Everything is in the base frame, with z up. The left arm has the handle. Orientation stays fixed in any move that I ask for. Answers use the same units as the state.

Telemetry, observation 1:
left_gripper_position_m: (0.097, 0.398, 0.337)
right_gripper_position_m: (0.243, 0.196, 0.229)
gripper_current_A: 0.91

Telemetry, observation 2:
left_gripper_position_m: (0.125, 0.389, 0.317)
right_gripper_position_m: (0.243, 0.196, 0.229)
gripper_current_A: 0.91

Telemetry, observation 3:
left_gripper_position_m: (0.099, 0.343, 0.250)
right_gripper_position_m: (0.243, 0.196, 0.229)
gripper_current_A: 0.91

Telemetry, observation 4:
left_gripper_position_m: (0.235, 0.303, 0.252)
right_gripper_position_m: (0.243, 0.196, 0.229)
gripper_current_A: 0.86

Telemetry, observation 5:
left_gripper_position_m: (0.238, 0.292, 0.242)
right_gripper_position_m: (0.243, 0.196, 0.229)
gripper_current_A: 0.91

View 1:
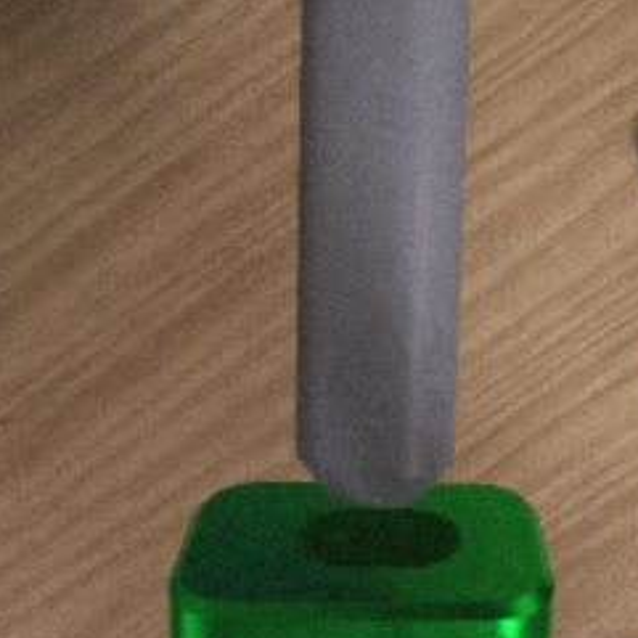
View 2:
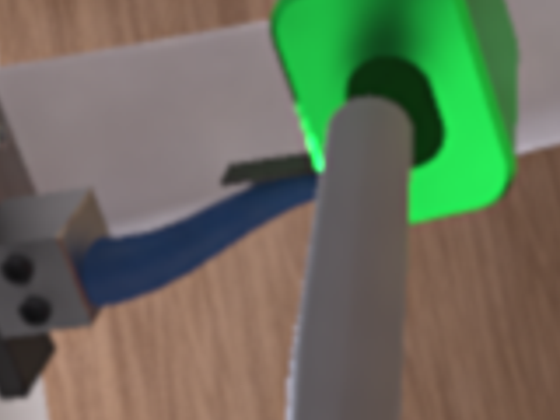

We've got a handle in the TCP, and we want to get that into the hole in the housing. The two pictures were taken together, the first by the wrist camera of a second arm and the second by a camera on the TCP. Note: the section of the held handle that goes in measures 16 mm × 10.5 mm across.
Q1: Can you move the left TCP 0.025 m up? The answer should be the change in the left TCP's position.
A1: (0.000, 0.000, 0.025)
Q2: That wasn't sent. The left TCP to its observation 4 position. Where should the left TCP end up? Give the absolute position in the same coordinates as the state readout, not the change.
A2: (0.235, 0.303, 0.252)
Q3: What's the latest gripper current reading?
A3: 0.91 A
